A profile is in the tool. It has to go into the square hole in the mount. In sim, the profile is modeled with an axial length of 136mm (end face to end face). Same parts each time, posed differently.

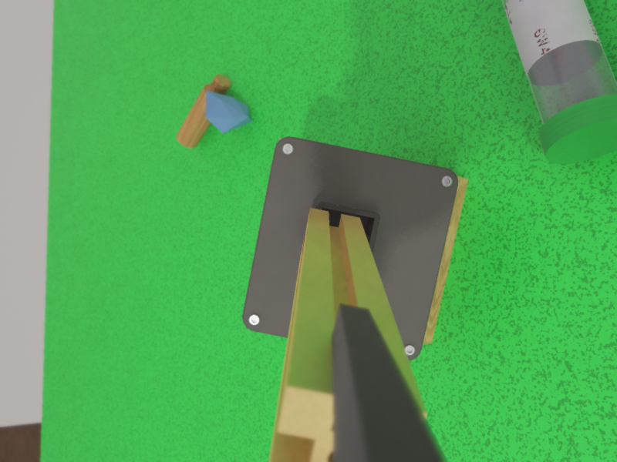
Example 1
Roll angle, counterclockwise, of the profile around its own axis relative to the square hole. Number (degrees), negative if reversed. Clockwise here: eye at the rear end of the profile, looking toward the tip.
0
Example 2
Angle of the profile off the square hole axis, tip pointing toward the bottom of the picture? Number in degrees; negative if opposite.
-9
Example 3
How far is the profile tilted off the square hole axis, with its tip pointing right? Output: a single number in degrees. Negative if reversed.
2
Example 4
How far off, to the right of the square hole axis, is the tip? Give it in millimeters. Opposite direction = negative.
-5.6
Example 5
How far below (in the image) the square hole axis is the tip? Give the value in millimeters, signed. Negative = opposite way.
-1.3
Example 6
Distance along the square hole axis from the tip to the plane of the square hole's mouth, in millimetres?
Can't tell exactly when looking along the axis: roughly 0 to 22 mm. A side view would settle it.

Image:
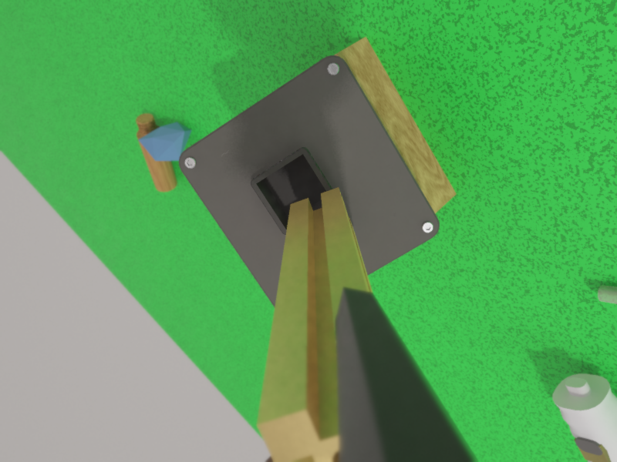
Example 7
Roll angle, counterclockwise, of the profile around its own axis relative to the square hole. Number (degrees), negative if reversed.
-12
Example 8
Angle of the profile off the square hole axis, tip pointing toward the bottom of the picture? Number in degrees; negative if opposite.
-3
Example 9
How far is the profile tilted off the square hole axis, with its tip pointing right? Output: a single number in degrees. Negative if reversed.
-1
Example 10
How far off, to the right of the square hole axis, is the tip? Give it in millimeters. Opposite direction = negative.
11.4
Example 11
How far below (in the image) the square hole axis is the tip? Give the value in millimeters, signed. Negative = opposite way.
10.4
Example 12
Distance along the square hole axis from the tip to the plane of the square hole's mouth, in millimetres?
Can't tell exactly when looking along the axis: roughly 0 to 18 mm. A side view would settle it.

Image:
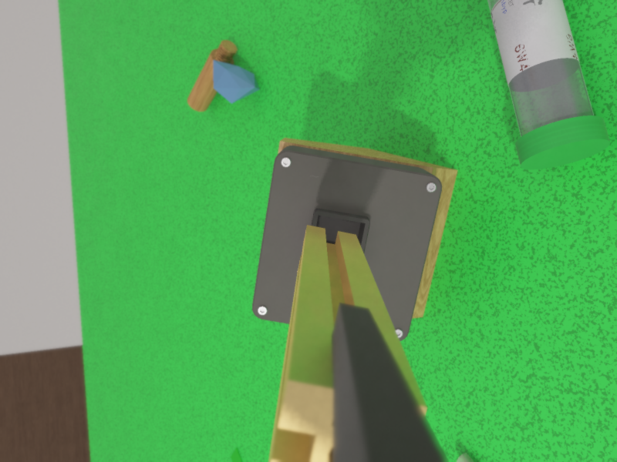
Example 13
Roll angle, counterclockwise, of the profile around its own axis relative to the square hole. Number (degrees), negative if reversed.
-2
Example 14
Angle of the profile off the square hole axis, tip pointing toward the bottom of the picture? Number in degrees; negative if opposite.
3
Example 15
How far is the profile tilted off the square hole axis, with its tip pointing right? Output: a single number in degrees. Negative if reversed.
-1
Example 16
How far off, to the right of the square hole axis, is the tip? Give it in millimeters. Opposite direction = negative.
-5.3
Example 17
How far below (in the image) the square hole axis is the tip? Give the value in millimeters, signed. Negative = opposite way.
-2.8
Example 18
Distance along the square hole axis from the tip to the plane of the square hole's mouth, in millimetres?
Can't tell exactly when looking along the axis: roughly 25 to 50 mm. A side view would settle it.

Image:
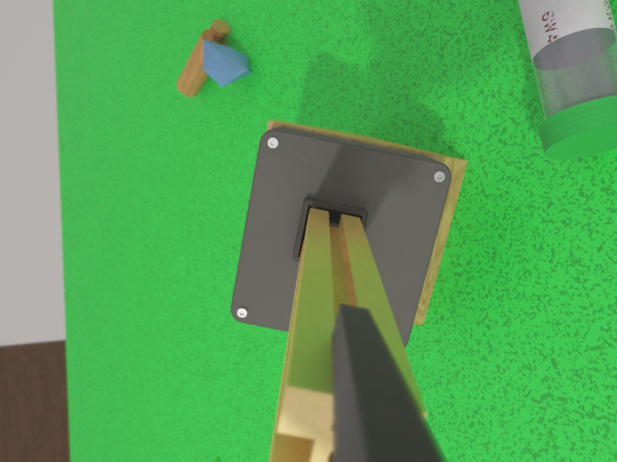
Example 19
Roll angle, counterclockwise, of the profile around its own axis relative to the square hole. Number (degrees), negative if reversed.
0
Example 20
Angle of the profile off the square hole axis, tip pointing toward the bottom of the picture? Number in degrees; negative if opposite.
0
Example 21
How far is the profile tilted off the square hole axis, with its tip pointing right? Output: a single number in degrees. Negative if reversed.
0
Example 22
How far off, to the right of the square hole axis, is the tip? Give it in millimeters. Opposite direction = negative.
0.0
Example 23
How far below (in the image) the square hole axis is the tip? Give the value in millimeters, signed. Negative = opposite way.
0.0
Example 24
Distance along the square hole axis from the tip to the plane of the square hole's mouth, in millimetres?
Can't tell exactly when looking along the axis: roughly 0 to 17 mm. A side view would settle it.

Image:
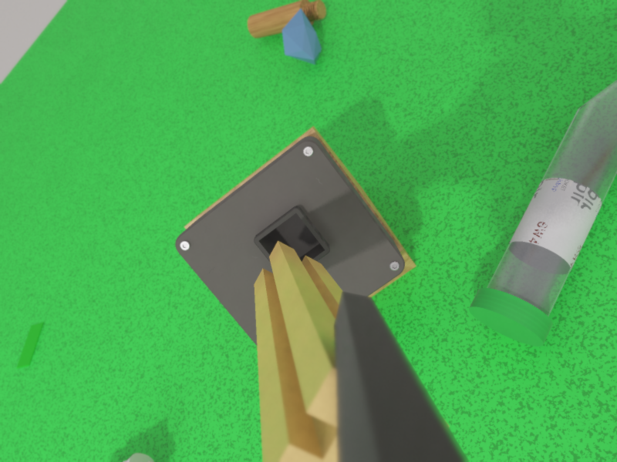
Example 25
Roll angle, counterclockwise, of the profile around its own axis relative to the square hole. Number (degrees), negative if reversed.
23
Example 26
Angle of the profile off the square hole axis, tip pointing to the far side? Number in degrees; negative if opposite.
8
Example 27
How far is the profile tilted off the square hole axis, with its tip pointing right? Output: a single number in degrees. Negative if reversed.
-6
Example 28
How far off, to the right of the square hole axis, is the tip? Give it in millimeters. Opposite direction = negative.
1.0
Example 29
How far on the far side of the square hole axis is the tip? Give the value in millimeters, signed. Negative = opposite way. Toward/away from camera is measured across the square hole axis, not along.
3.8
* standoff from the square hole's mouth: 30.3 mm

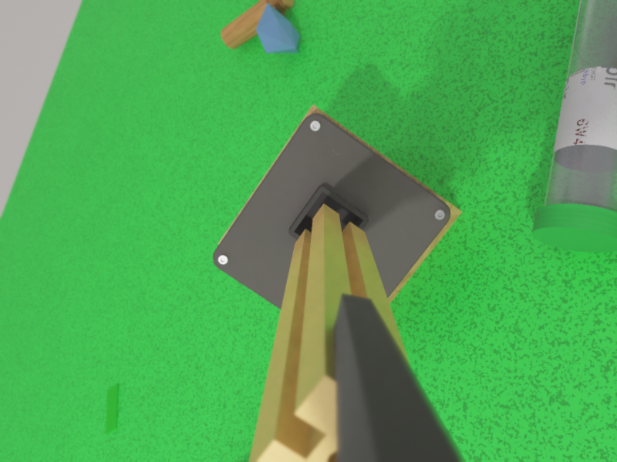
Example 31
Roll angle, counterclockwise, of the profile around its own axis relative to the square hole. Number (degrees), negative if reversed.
0
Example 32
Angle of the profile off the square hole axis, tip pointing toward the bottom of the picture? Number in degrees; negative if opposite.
0
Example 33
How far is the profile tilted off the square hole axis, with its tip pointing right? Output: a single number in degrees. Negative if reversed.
0
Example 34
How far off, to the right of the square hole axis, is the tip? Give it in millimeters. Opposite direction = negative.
0.3
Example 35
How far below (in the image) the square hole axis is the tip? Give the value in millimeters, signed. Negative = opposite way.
0.4
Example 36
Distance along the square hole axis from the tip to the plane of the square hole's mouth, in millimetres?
Can't tell exactly when looking along the axis: roughly 15 to 38 mm. A side view would settle it.

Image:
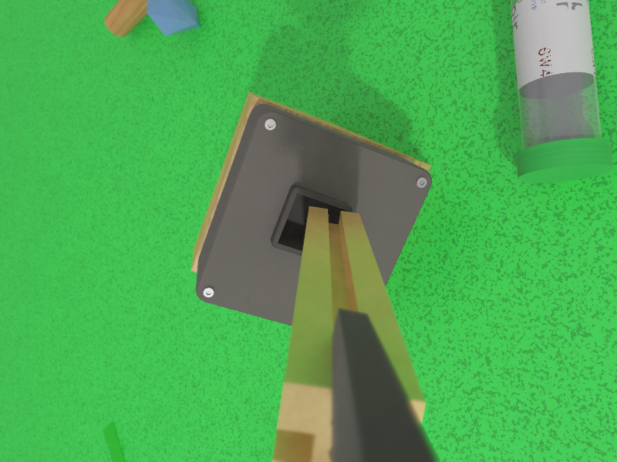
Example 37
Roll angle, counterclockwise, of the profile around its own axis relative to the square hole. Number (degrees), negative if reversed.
13
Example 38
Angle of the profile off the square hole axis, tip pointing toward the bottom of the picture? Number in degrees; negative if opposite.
5
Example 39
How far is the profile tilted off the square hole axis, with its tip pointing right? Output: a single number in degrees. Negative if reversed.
11
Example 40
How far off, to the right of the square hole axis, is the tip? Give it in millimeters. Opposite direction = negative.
6.8
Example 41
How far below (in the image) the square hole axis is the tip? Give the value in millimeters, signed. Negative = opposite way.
2.5
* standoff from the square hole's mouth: 2.8 mm

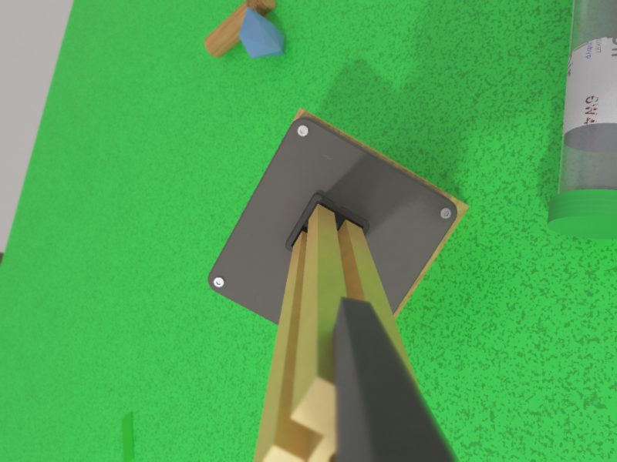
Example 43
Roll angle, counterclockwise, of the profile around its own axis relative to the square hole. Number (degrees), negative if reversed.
0
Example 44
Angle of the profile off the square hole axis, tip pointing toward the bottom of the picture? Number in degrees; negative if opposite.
0
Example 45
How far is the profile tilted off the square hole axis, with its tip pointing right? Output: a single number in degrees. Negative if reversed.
0
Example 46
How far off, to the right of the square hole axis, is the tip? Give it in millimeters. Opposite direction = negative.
-0.1
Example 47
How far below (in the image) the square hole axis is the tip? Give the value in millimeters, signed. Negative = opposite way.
-0.5
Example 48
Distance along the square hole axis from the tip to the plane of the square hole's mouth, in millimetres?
Can't tell exactly when looking along the axis: roughly 0 to 21 mm. A side view would settle it.
